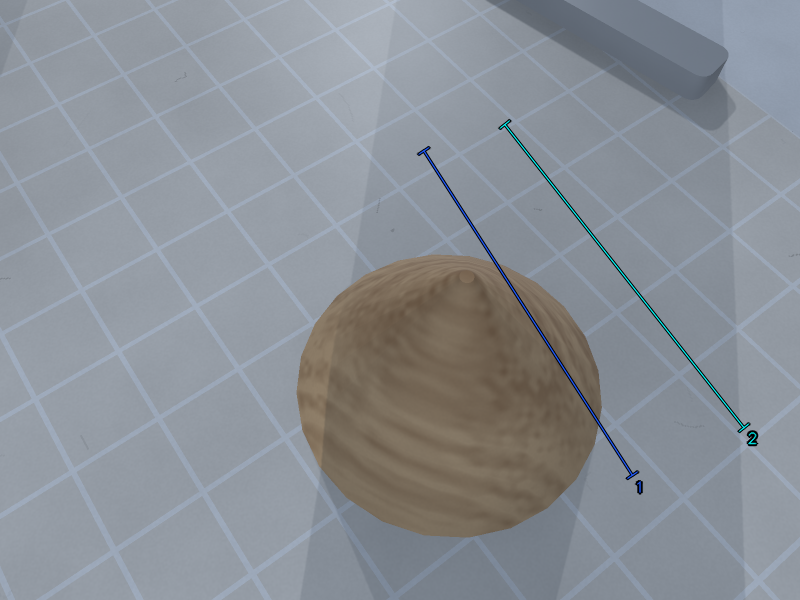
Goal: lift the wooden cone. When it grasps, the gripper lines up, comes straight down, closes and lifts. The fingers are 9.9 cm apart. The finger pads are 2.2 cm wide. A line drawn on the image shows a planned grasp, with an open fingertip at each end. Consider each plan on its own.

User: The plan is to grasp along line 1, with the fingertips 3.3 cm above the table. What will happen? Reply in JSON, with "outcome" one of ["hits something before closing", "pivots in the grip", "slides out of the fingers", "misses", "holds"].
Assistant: {"outcome": "slides out of the fingers"}

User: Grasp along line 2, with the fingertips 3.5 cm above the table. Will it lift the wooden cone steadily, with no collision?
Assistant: No
